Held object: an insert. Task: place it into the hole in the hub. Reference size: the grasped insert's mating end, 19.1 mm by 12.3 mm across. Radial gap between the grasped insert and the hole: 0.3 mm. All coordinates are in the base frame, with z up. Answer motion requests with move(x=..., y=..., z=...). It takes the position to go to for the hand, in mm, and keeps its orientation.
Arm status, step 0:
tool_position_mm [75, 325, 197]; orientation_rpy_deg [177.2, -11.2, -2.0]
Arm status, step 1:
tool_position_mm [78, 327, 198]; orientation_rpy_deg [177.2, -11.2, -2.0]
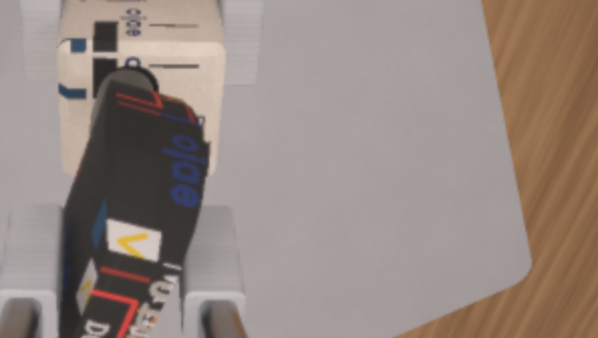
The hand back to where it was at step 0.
move(x=75, y=325, z=197)
